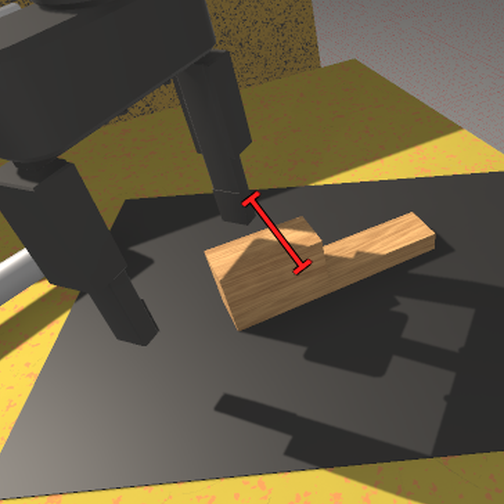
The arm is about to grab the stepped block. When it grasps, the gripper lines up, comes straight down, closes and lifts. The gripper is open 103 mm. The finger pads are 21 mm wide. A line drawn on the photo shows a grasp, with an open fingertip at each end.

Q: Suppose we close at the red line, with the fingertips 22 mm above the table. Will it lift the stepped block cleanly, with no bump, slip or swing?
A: No.
